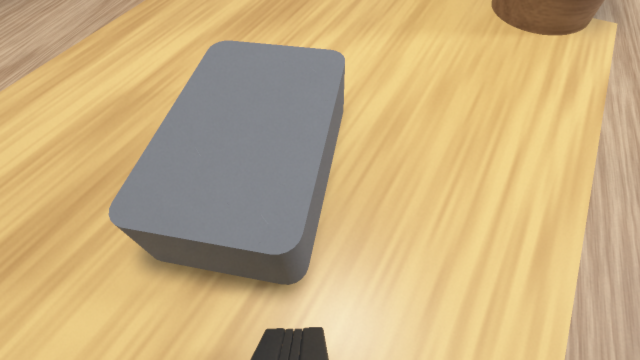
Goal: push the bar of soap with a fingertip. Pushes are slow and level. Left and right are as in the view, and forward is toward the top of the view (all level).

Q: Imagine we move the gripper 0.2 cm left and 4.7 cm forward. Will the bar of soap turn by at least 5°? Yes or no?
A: Yes

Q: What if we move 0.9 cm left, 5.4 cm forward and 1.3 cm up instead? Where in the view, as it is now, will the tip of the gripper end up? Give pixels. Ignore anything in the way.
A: (270, 162)

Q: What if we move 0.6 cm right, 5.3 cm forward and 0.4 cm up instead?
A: (316, 180)
